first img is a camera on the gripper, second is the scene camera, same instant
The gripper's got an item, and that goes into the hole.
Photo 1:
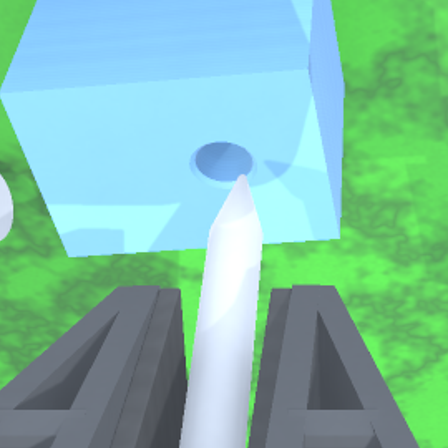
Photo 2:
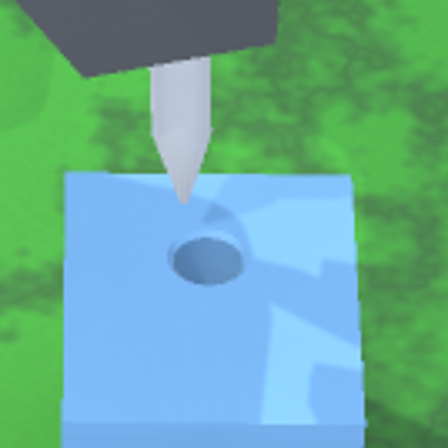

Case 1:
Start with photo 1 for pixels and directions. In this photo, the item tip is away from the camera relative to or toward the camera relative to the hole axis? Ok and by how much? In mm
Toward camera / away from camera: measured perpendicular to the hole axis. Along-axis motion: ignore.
Toward, 2.5 mm

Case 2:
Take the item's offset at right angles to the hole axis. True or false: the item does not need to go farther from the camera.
False

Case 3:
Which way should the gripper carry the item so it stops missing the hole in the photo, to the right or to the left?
It should carry it to the left.

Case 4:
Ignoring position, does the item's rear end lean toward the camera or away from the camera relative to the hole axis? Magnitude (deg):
Toward, 3°

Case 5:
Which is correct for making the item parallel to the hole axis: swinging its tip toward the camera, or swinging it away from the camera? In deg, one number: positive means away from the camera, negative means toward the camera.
-3

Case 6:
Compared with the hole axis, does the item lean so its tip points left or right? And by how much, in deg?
Left, 1°
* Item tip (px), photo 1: (242, 177)
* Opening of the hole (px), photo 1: (223, 165)
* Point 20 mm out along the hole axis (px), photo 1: (195, 356)
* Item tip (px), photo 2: (184, 201)
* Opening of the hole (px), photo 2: (208, 257)
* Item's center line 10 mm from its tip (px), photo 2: (180, 97)
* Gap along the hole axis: 3.4 mm
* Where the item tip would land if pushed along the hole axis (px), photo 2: (182, 234)
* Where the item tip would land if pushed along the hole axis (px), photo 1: (246, 149)

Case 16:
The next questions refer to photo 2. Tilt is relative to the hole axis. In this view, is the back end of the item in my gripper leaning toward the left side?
Yes
